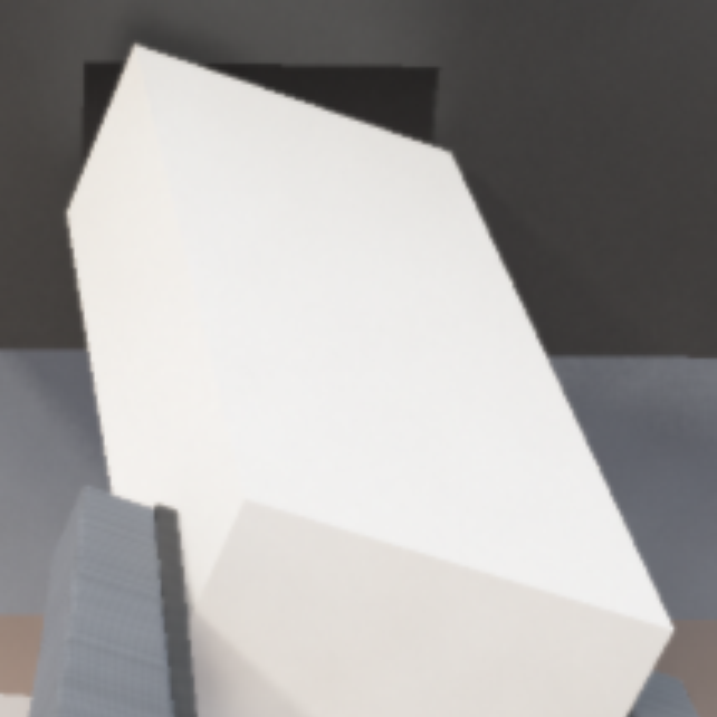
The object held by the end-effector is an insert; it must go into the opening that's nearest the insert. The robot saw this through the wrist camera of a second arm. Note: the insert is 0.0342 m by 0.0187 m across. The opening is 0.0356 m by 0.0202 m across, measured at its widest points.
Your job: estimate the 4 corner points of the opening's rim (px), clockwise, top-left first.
[83, 61], [440, 66], [424, 251], [79, 247]
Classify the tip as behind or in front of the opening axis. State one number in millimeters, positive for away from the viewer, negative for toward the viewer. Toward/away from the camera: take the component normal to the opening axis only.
+1.0
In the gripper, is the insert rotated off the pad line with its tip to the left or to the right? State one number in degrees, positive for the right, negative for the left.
-2.7
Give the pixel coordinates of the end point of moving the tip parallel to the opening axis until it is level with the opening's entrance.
[256, 167]
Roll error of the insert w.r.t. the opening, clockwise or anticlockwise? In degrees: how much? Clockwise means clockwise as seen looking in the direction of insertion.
19.7° clockwise
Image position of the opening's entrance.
[257, 158]
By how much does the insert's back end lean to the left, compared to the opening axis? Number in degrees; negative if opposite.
-2.9
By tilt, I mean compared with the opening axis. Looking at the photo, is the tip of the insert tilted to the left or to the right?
To the left.
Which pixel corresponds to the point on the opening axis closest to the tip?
[259, 173]
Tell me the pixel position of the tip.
[258, 182]
